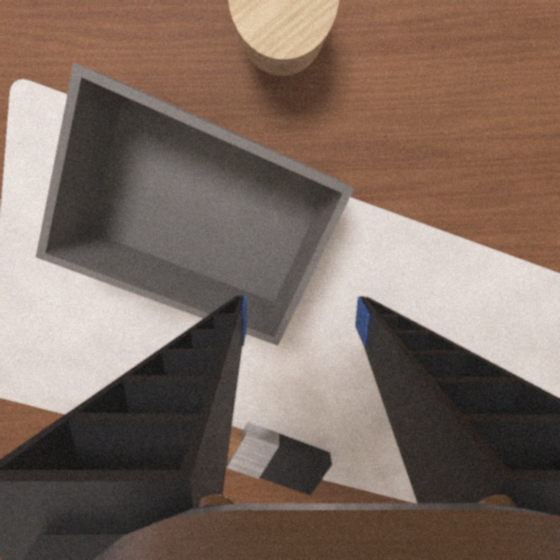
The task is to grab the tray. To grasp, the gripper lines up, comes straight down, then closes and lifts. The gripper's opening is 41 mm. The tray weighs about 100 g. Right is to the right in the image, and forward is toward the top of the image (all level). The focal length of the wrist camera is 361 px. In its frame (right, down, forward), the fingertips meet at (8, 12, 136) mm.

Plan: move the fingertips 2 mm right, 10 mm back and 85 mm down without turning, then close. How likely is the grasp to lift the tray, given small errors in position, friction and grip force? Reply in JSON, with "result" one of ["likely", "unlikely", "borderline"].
{"result": "likely"}

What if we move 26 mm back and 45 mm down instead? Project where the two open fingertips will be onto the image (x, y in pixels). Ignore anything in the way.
(254, 318) and (333, 318)

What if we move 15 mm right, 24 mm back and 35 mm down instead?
(285, 323) and (368, 324)

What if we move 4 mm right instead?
(258, 310) and (367, 311)

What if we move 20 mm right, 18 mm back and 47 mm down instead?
(293, 302) and (373, 303)
